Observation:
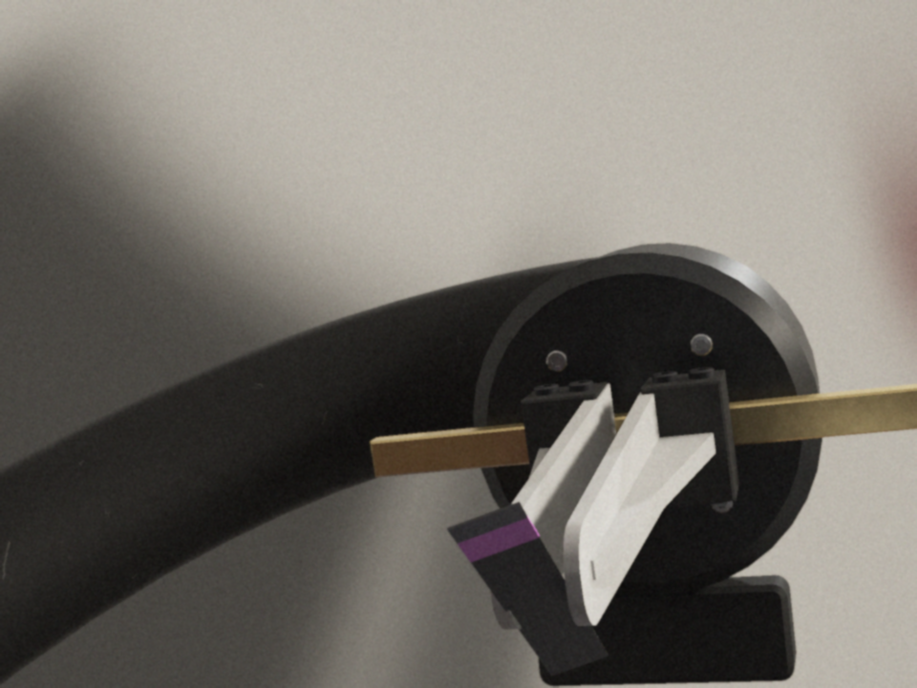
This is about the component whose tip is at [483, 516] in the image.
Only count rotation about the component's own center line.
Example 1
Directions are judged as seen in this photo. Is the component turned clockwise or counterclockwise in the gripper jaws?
counterclockwise
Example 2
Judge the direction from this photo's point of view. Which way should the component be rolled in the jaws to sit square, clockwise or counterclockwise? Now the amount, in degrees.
17.4° clockwise
